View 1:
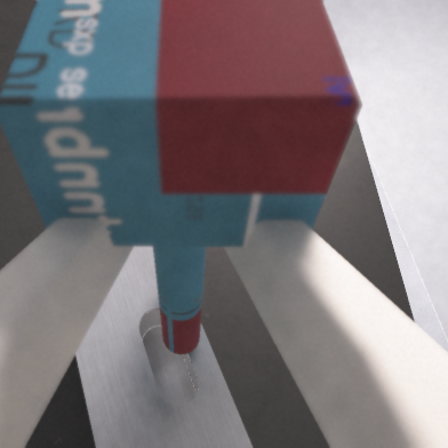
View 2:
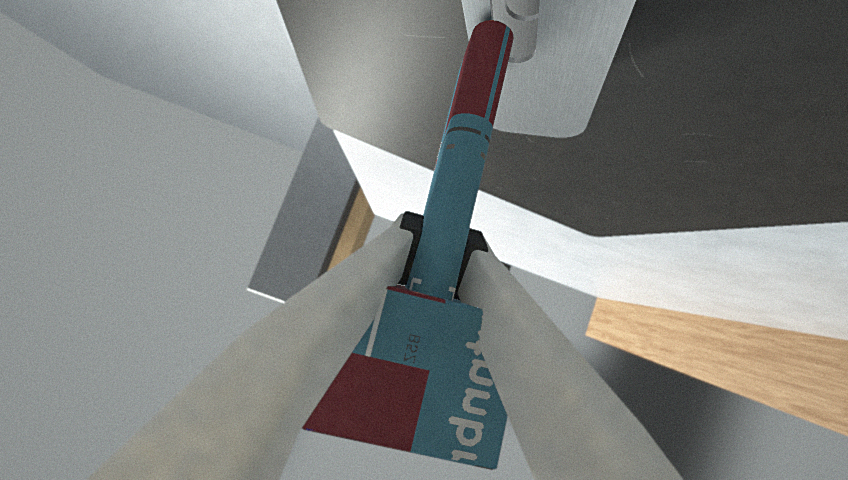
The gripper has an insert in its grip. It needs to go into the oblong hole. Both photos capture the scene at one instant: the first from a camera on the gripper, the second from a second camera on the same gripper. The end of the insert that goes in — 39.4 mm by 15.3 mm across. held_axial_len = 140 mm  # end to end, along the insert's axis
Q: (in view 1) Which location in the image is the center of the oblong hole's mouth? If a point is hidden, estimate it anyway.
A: (167, 353)

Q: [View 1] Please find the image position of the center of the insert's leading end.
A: (181, 308)

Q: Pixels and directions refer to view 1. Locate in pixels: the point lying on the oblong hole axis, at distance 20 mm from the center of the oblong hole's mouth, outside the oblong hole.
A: (166, 335)

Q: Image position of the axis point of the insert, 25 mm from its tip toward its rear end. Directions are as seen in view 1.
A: (180, 281)

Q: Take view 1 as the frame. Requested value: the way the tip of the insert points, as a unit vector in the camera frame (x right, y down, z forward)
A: [0.04, 0.64, 0.77]

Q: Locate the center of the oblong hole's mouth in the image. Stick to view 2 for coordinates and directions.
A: (514, 24)

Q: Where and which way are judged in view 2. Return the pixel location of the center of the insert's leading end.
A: (484, 54)

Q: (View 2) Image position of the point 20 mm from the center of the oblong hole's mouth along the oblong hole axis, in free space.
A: (501, 76)

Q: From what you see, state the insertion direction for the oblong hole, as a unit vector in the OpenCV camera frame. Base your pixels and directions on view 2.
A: [0.25, -0.96, 0.12]

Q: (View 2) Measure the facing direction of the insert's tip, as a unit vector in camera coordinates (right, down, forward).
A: [0.24, -0.96, 0.12]

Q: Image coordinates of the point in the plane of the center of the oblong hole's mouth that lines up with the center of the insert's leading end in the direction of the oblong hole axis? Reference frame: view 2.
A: (484, 54)

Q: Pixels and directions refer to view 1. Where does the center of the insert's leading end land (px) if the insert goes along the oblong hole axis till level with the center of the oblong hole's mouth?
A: (181, 308)

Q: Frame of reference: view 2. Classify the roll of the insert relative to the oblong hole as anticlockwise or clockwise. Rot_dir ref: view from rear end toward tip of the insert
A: clockwise

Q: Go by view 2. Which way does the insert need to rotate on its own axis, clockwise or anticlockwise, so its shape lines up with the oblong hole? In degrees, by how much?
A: anticlockwise, 21 degrees

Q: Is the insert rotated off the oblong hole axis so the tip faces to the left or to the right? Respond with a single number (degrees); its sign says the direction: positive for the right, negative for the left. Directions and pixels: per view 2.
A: 0

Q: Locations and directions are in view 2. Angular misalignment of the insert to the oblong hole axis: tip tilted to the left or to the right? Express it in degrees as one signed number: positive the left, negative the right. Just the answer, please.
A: 0

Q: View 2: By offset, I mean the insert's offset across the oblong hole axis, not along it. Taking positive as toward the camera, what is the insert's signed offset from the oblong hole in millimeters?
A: -18.0 mm

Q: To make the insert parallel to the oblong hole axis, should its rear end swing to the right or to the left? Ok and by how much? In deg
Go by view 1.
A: 0 degrees
